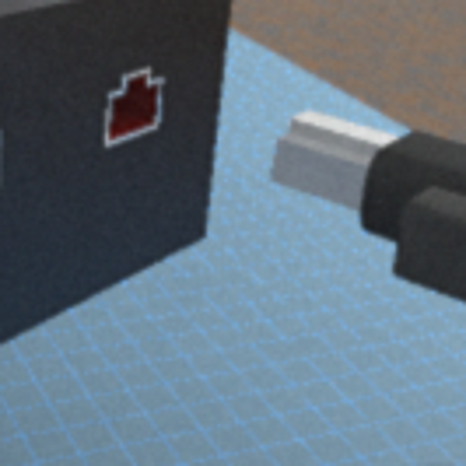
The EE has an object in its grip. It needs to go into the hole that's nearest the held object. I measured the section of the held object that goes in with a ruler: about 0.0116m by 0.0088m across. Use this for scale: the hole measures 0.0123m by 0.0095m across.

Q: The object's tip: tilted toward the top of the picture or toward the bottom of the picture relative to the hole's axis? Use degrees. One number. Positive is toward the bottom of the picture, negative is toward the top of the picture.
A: 0
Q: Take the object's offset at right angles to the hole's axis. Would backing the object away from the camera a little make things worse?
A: Yes
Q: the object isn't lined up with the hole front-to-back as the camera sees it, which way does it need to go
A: forward, toward the camera
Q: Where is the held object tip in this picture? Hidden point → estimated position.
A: (293, 149)
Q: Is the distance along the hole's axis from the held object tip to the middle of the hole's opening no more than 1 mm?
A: No
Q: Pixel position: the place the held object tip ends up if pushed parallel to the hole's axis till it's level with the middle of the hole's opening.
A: (146, 101)
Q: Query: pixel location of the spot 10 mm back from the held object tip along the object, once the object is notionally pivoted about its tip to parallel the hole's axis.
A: (355, 169)
